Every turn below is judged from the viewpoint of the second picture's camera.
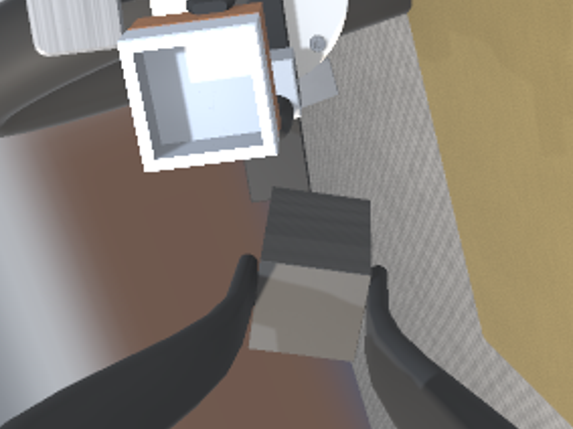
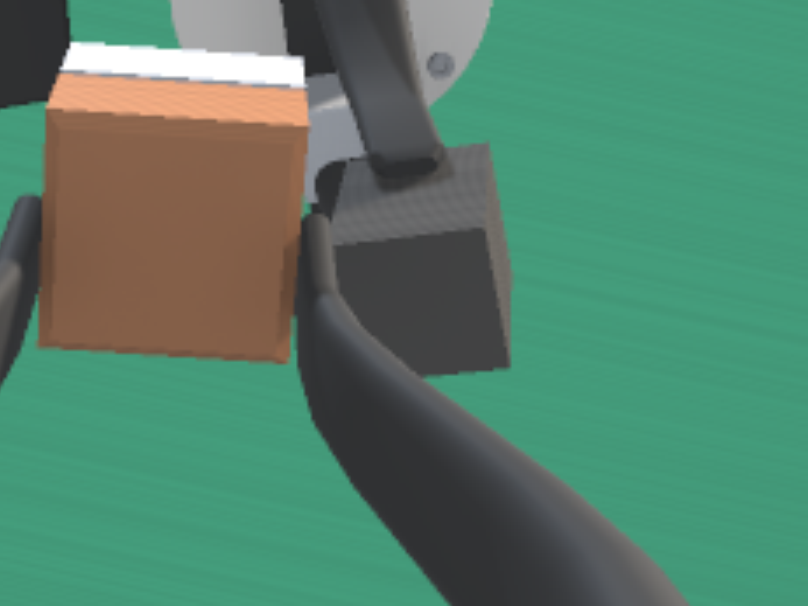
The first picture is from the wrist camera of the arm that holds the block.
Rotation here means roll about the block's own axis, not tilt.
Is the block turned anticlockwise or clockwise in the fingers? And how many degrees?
4° anticlockwise
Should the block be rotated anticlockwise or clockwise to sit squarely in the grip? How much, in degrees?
4° clockwise
